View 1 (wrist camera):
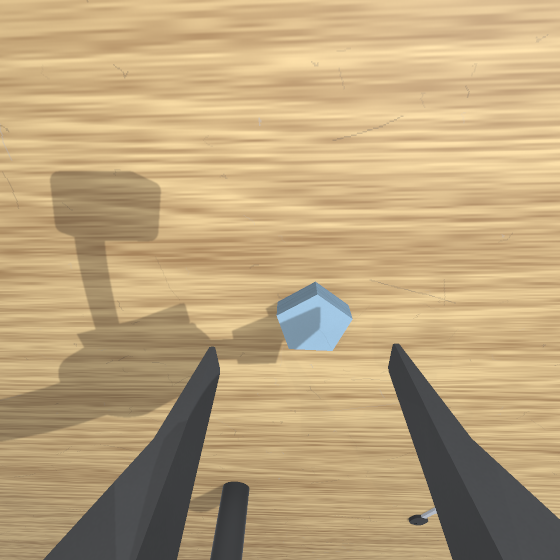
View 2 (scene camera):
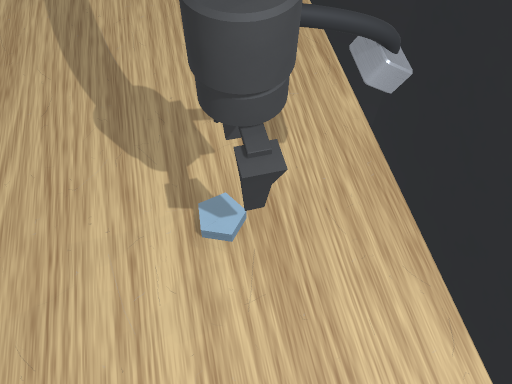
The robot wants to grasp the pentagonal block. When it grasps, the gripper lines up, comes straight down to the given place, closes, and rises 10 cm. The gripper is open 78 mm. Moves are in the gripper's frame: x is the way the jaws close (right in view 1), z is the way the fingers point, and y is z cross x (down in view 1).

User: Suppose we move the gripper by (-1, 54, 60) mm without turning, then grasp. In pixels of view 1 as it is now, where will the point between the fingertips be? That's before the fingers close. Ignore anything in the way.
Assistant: (298, 348)

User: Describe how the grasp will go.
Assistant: A finger catches its edge, and pushes it aside.
